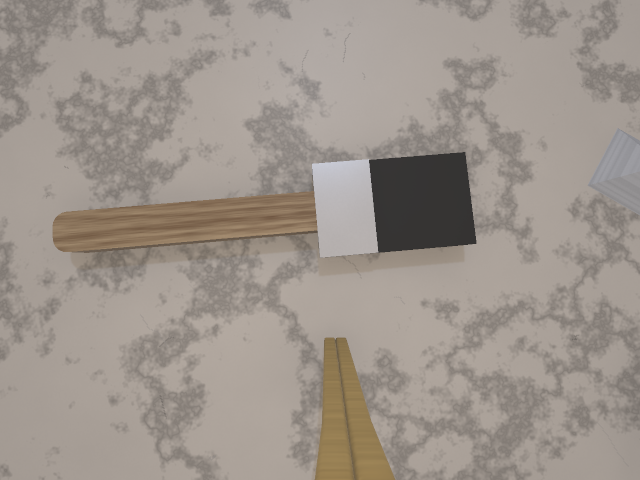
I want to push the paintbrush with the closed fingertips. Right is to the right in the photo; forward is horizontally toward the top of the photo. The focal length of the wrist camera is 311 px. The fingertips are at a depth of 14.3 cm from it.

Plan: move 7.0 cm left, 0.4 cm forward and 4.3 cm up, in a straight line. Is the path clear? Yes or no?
Yes
